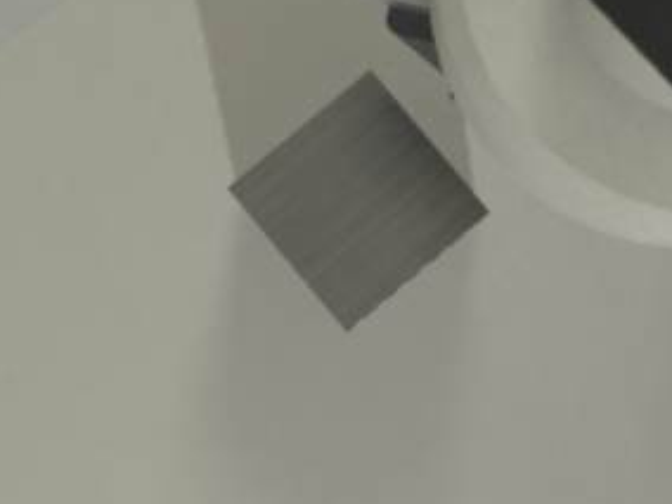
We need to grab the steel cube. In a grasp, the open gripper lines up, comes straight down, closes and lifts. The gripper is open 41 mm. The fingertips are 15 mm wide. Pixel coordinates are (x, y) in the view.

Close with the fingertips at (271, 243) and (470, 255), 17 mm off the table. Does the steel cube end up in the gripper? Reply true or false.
false
